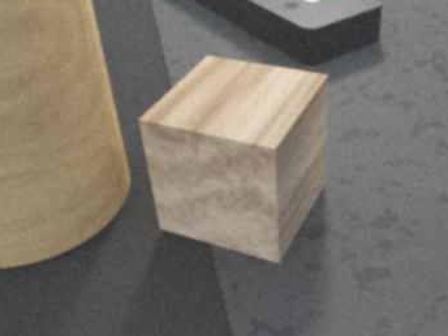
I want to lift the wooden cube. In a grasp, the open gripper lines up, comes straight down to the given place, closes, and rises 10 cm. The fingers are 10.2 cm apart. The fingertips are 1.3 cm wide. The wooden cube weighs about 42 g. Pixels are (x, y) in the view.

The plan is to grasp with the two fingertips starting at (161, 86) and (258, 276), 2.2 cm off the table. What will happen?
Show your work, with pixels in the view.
Way in: clear.
The fingers overlap it by 1.9 cm from their tips.
They meet a corner or a slope.
That's too steep for friction to hold.
Answer: It slips out as the fingers close.
